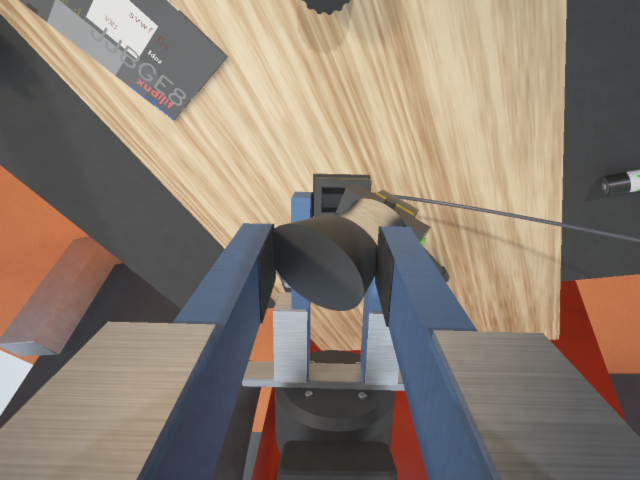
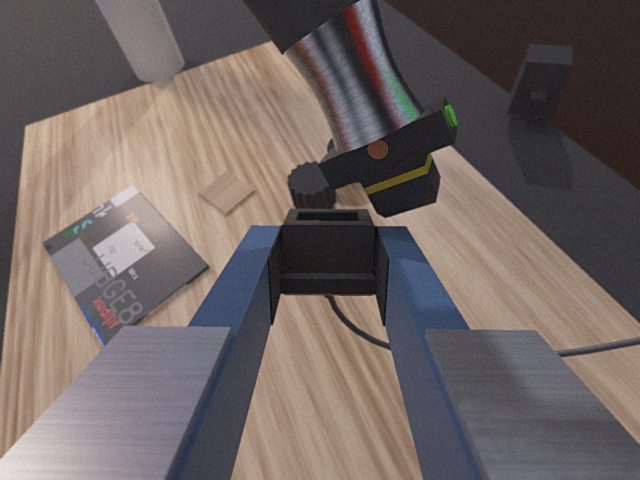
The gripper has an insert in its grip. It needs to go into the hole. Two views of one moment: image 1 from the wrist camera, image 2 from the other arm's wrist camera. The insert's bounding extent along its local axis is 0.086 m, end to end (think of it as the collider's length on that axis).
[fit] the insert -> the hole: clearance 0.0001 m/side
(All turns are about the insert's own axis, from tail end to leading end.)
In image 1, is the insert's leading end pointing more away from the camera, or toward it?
away
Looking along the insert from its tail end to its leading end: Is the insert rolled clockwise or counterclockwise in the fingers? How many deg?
clockwise, 21.3°
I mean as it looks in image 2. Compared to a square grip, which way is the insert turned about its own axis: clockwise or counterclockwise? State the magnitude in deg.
clockwise, 21.3°
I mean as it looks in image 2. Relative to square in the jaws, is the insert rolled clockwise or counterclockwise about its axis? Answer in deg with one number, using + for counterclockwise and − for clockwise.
-21.3
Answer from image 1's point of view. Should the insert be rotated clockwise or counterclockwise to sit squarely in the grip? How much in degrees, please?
counterclockwise, 21.3°
